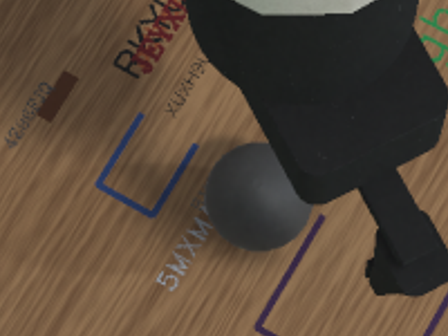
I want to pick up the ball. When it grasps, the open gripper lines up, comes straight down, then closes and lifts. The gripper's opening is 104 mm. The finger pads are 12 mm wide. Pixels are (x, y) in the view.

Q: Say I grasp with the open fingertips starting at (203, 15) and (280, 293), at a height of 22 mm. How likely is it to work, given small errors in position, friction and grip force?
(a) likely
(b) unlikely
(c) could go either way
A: a
